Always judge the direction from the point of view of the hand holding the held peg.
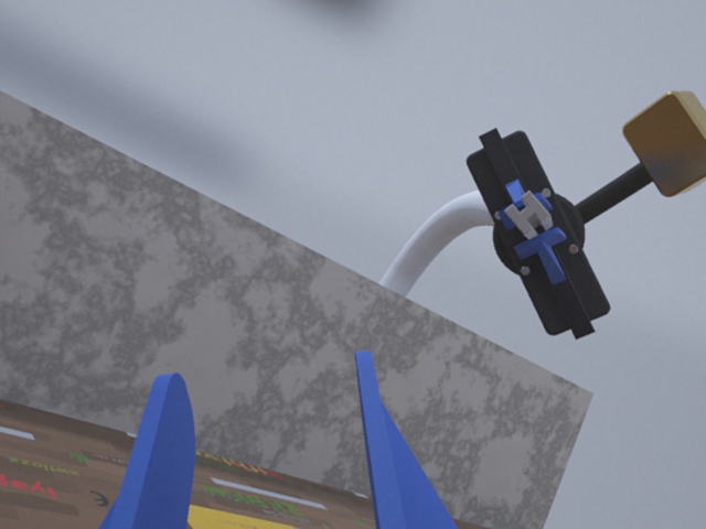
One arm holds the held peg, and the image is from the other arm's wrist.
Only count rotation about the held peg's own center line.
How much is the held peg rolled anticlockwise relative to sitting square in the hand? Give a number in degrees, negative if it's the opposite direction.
-14
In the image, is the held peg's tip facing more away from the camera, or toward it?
Toward
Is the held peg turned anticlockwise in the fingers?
No
